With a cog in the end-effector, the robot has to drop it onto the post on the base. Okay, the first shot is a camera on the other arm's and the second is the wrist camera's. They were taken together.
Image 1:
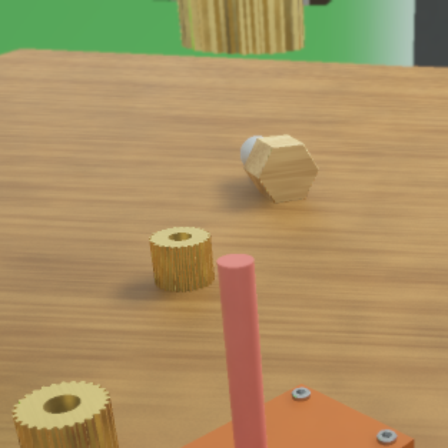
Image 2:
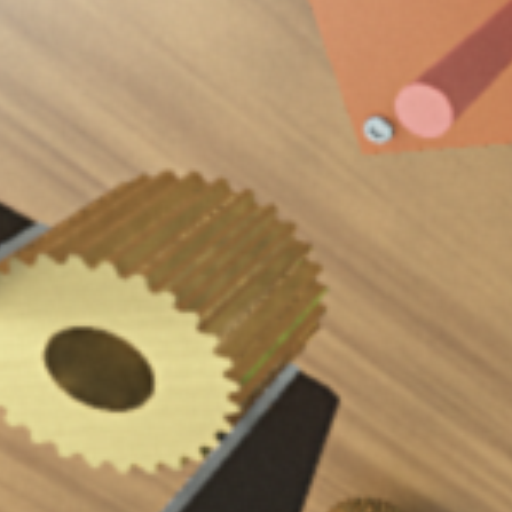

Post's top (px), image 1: [235, 260]
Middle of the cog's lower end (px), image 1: [244, 45]
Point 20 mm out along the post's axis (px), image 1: [228, 171]
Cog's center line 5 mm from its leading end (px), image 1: [242, 18]
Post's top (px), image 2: [423, 111]
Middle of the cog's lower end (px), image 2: [211, 273]
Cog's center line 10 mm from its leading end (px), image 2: [159, 318]
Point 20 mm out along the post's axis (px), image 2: [369, 161]
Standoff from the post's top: 43.7 mm
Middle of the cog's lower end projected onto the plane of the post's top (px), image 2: [369, 135]
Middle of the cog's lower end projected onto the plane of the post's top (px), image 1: [257, 246]
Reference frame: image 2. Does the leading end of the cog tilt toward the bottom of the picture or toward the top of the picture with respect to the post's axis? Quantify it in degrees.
0°
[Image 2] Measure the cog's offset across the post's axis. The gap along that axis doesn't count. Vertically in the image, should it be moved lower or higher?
Higher
